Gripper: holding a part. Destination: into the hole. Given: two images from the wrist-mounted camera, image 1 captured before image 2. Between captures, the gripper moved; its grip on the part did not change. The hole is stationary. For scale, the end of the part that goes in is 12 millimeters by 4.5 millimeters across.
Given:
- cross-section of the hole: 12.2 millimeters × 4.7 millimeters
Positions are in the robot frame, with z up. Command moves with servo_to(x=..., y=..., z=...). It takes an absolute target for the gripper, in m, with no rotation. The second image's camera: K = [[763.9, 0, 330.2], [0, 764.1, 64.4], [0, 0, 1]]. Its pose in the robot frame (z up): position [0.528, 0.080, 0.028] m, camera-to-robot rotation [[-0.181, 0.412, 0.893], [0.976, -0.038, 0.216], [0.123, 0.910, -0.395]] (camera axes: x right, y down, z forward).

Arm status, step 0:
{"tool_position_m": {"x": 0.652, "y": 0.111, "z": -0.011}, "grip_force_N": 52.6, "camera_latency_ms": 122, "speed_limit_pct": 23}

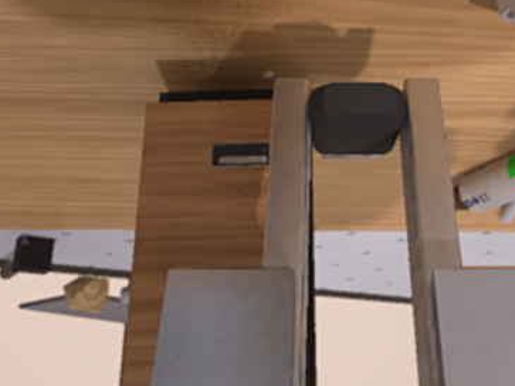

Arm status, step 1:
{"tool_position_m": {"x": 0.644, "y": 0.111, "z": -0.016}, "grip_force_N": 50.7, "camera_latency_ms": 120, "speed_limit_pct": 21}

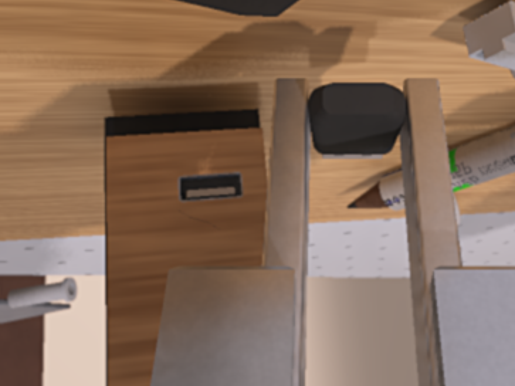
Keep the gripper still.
servo_to(x=0.644, y=0.111, z=-0.016)

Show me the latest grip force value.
50.7 N

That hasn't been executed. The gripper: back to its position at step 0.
servo_to(x=0.652, y=0.111, z=-0.011)
